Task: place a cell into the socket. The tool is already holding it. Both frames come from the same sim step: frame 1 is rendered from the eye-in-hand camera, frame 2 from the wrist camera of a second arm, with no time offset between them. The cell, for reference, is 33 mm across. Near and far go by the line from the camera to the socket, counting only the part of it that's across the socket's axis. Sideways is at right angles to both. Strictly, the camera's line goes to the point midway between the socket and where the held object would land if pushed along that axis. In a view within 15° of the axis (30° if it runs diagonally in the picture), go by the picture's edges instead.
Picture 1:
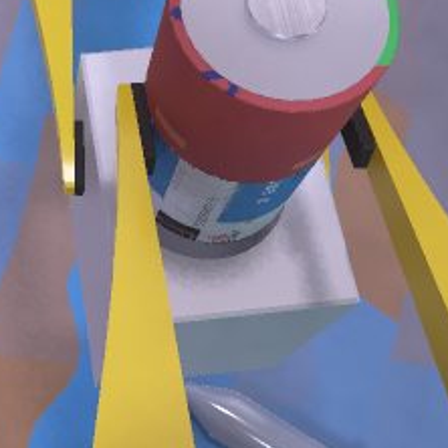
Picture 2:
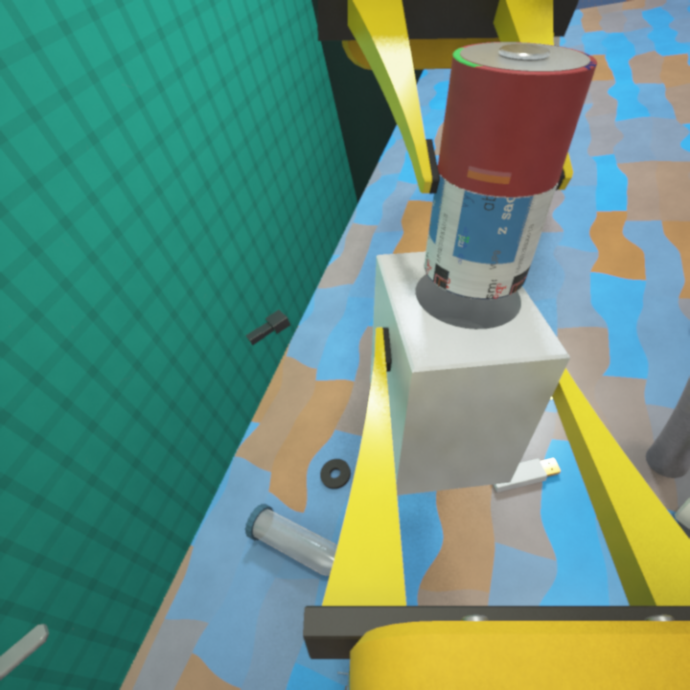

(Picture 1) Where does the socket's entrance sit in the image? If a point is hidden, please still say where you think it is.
(201, 177)
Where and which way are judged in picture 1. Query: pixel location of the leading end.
(207, 165)
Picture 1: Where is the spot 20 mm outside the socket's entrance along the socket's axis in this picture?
(220, 139)
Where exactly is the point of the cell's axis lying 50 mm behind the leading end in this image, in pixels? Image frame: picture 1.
(266, 44)
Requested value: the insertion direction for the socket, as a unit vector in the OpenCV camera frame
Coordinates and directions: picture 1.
[0.00, 0.42, 0.91]
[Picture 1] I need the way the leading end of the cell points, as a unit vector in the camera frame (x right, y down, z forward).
[0.00, 0.42, 0.91]
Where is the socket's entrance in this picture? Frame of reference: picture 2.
(467, 294)
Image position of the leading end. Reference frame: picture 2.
(474, 269)
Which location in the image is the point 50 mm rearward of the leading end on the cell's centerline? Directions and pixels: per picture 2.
(511, 105)
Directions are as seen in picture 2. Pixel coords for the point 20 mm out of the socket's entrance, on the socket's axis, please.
(479, 243)
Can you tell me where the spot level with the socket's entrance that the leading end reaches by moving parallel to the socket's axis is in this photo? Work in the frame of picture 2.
(468, 292)
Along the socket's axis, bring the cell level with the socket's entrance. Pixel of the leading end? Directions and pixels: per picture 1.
(199, 182)
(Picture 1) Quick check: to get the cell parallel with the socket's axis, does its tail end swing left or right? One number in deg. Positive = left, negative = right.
0
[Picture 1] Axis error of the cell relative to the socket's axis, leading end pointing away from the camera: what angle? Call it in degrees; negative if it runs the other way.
0
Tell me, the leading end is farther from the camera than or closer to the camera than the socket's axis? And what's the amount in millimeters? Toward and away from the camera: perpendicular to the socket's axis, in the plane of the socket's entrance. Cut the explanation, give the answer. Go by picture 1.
closer, 1 mm
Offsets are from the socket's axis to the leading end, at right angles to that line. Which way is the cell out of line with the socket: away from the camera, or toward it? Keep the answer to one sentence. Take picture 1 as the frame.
It is out of line toward the camera.
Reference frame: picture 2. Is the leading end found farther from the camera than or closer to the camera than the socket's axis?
farther
